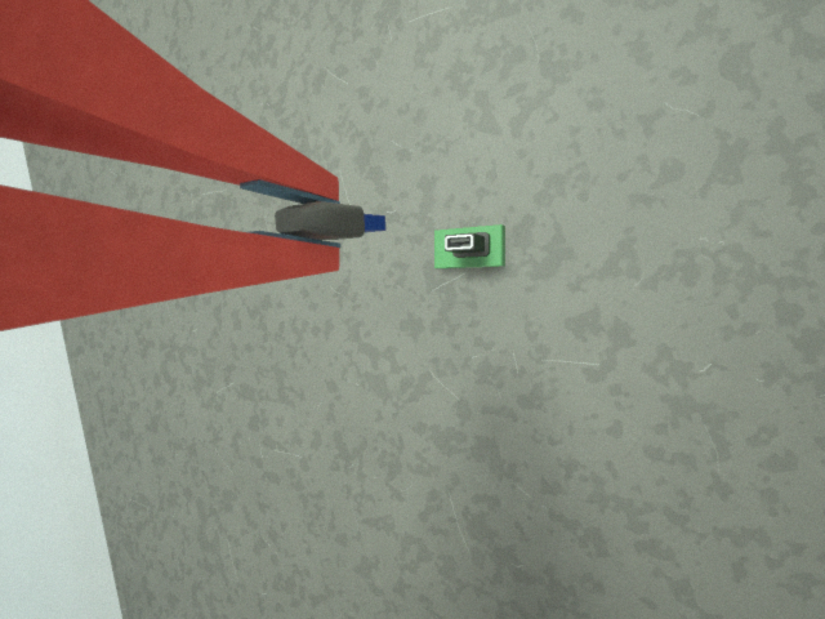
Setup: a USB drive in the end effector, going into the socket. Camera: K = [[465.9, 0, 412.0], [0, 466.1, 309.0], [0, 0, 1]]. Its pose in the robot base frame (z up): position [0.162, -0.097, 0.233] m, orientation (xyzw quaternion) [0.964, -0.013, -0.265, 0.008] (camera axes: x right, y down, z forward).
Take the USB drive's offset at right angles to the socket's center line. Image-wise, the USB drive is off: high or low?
Low
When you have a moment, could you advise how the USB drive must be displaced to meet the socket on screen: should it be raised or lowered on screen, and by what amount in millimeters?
Raised, 1.2 mm
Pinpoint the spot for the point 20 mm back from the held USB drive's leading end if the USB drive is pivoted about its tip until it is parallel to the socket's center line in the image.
(325, 214)
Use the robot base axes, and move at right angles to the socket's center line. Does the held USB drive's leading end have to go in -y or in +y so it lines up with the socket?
+y
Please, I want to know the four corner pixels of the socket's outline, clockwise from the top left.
(446, 237), (471, 235), (471, 246), (446, 248)
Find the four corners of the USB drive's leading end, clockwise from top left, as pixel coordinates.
(353, 218), (385, 215), (386, 230), (354, 233)
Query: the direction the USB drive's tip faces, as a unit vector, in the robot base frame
[0.00, 0.10, -0.99]
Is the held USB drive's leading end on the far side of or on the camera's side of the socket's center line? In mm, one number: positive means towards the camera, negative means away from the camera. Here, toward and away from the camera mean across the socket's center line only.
9.7
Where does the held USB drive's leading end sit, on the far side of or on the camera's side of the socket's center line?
Camera's side
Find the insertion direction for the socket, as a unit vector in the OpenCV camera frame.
[0.51, -0.02, 0.86]
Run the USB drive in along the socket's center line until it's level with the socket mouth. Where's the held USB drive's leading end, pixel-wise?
(476, 249)
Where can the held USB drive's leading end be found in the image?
(369, 224)
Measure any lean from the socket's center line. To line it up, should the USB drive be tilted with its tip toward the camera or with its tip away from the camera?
Tilt it 2° with its tip toward the camera.
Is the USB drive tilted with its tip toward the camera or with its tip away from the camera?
It's tilted 2° with its tip away from the camera.
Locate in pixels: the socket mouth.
(458, 242)
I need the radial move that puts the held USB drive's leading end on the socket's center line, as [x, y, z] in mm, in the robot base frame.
[-8.9, 4.1, 0.0]
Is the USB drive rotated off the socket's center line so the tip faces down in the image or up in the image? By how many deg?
6° up
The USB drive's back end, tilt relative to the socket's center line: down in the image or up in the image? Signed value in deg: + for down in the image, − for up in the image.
6
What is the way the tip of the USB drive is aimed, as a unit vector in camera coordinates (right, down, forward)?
[0.50, -0.12, 0.86]
